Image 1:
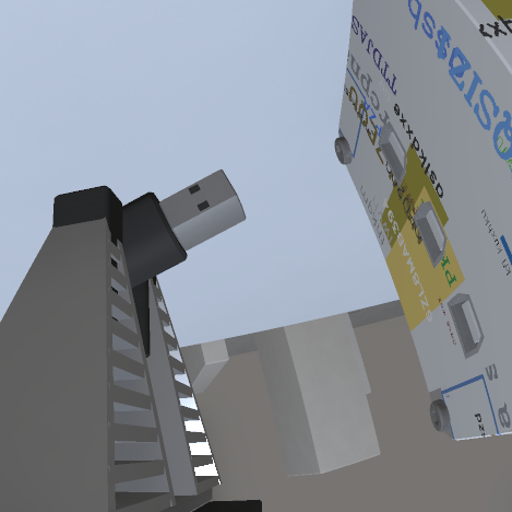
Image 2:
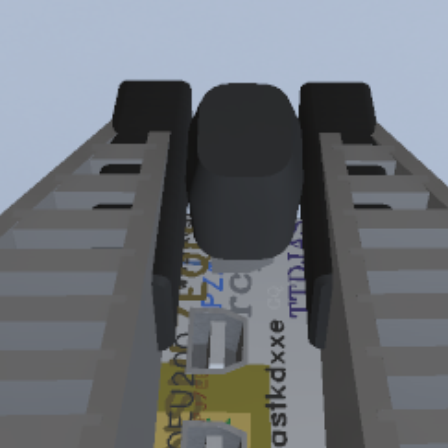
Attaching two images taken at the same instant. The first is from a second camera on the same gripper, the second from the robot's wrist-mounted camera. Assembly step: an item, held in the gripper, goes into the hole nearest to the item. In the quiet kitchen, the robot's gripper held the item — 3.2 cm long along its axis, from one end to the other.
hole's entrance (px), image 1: (393, 151)
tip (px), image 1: (233, 191)
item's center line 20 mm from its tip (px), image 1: (129, 246)
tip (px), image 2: (243, 240)
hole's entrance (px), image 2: (218, 340)
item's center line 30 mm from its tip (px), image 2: (245, 136)
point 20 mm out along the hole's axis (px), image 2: (229, 280)
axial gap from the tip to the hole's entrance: 30.2 mm
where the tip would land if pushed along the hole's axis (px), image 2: (224, 338)
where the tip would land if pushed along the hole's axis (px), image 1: (393, 147)

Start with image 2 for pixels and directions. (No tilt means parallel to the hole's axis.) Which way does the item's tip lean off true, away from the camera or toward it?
Away

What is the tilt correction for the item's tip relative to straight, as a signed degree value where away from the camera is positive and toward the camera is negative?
-11.4°

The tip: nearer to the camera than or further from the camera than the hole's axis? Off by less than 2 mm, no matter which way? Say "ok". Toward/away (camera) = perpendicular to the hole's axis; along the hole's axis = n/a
ok

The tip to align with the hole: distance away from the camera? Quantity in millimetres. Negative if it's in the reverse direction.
-0.4

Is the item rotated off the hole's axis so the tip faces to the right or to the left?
right

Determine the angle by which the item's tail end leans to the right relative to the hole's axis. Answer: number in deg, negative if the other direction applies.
-3.3

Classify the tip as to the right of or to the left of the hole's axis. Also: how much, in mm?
right, 0.9 mm

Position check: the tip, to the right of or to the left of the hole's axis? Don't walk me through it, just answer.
right

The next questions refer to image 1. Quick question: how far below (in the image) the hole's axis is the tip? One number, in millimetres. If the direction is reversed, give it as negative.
-0.7
